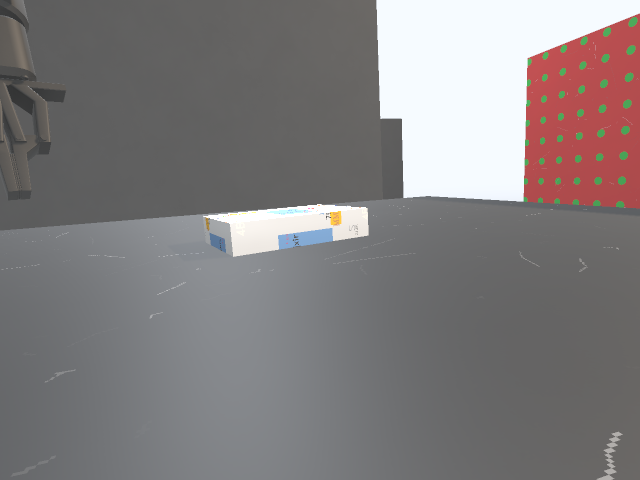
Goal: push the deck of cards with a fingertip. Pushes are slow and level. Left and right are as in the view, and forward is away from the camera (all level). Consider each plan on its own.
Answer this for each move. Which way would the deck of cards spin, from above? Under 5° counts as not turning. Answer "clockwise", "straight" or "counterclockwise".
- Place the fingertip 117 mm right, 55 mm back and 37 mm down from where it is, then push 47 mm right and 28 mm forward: straight
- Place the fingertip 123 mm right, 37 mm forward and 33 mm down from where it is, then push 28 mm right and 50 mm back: counterclockwise
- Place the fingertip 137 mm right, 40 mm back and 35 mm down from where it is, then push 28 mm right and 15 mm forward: straight
